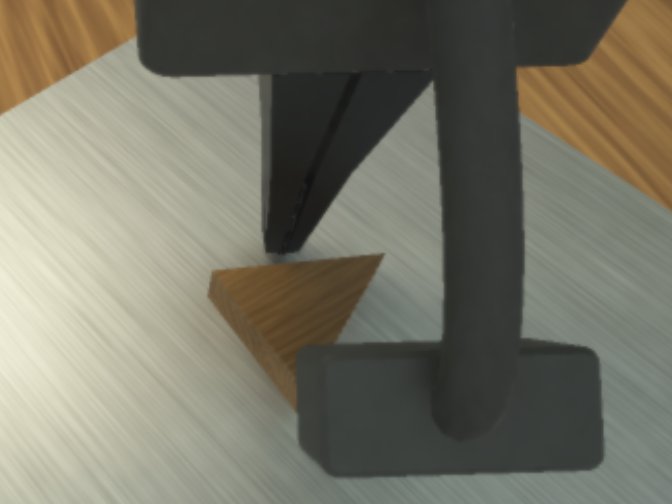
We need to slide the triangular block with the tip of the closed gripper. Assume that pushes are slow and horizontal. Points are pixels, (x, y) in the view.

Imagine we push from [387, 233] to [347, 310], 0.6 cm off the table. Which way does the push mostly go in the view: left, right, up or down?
down

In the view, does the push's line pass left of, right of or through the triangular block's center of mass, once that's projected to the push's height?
Right of it

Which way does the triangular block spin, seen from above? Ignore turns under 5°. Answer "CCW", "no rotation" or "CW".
CW
